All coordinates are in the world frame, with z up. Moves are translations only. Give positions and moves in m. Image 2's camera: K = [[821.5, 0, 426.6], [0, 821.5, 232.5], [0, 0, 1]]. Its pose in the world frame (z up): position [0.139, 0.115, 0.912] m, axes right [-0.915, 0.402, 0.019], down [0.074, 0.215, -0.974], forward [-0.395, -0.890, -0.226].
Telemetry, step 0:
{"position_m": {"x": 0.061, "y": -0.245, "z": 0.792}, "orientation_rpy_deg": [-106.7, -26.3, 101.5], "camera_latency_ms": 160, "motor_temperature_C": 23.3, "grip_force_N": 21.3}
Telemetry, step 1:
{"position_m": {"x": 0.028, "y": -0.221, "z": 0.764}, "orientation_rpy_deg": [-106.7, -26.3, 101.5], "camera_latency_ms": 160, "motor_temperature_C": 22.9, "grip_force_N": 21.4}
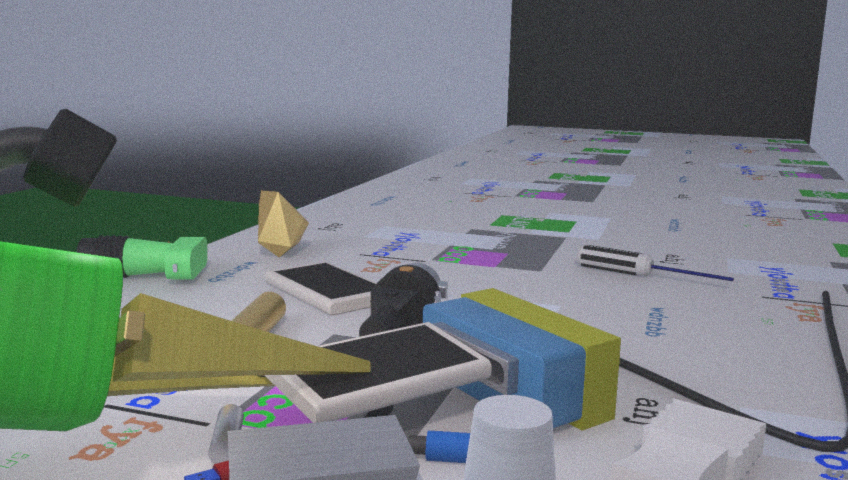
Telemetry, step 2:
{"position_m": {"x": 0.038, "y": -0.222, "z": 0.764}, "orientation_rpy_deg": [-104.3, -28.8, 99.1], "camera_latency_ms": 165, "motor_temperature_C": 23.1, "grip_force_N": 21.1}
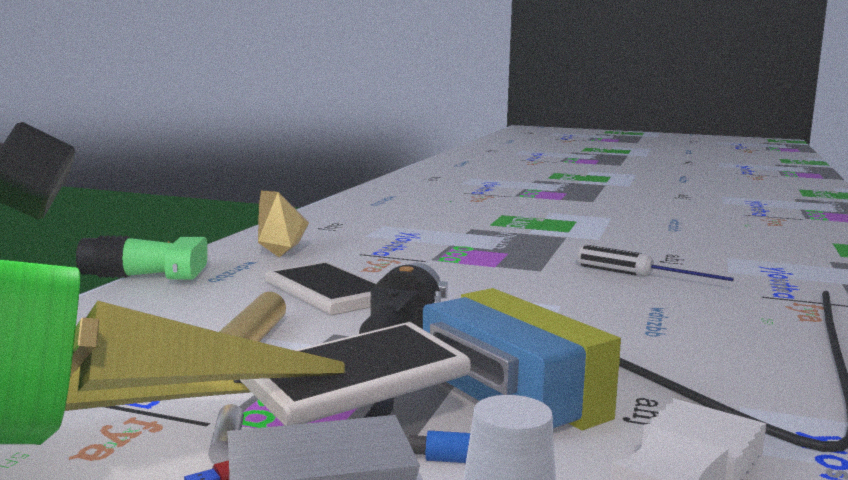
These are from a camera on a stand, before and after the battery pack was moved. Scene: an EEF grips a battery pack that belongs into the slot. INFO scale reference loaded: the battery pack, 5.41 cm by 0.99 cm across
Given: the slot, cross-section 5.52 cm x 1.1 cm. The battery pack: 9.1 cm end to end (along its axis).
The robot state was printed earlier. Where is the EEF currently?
{"x": 0.038, "y": -0.222, "z": 0.764}
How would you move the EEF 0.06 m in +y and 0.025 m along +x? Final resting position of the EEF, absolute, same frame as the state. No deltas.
{"x": 0.063, "y": -0.162, "z": 0.764}
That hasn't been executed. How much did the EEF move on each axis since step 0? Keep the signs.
{"x": -0.023, "y": 0.023, "z": -0.028}
